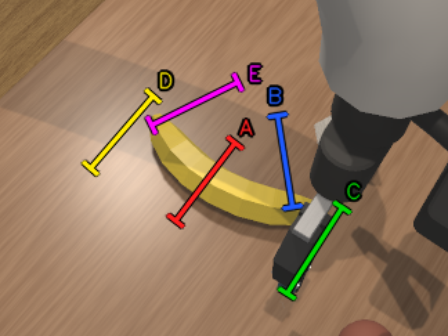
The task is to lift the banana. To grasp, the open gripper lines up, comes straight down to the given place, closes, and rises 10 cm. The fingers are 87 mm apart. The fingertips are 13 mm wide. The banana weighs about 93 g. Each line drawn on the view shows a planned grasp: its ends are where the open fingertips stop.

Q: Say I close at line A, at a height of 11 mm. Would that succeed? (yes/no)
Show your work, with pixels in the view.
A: Open fingertips: [175, 220] and [235, 142]
Way in: clear.
The fingers overlap it by 18 mm from their tips.
Width at the pads: 33 mm
Once gripped, the pads press on it head-on.
Weight: about 93 g
Center of mass: [223, 180], 15 mm horizontally from the middle of where it's gripped
The pads can hold that.
Answer: yes
